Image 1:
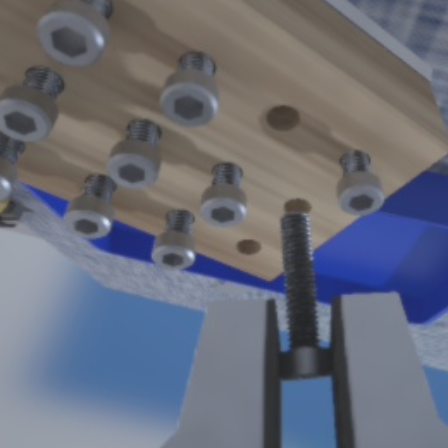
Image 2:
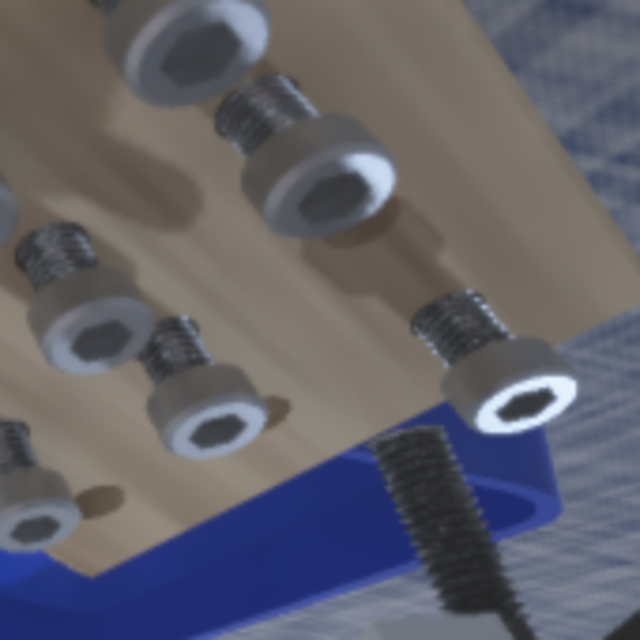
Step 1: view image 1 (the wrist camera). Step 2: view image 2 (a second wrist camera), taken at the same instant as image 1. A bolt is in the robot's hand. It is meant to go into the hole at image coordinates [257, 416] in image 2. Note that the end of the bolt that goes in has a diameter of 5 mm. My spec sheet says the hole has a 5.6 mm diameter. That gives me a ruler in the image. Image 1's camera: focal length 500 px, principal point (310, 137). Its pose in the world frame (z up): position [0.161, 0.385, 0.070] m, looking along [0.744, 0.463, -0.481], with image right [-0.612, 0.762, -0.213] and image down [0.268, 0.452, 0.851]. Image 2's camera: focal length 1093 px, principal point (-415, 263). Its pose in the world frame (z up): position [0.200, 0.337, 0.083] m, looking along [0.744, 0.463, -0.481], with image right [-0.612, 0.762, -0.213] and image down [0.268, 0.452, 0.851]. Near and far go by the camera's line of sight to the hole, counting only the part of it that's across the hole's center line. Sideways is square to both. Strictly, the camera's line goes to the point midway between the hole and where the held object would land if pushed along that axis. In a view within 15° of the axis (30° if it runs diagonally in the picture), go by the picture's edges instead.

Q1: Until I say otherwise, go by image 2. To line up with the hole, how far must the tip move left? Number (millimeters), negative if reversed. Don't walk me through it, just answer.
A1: 8.1
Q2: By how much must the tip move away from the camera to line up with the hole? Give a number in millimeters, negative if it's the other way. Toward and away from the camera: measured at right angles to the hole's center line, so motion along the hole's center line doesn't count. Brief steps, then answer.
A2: Image 2: tip at (404, 435), hole at (257, 416)
Image 1: tip at (294, 216), hole at (297, 207)
Let g be the gap along the axis, d the offset away from image 2's camera, and s the offset to the right in image 2
s ≈ 8.1 mm
In image 2 it looks 5.2 mm out along the axis: 0.86 g + 0.52 d - 0.02 s = 5.2
In image 1 it looks -0.5 mm across the axis (right is positive): 0.66 d + 0.75 s = -0.5
Solving: g = 12.3 mm, d = -10.0 mm
So: 10.0
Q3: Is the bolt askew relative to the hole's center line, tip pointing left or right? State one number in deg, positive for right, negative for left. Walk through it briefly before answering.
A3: Tip at (404, 435)
10 mm back along its center line: (466, 572)
If it were straight, that would be at (492, 553)
The difference has a component of 32.4 px left
At about 16.99 px/mm, that's 32.4 / 16.99 = 1.9 mm
Its back end leans asin(1.9 / 10) = 11° that way, so its tip points right
So: 11
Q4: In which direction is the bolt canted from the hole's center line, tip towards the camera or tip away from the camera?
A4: Towards
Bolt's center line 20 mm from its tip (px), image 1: (304, 350)
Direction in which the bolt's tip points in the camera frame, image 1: [-0.09, -0.89, 0.46]
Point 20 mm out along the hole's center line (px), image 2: (386, 620)
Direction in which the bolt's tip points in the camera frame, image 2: [-0.09, -0.89, 0.46]
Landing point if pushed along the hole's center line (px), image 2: (316, 317)
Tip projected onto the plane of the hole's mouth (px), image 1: (293, 162)
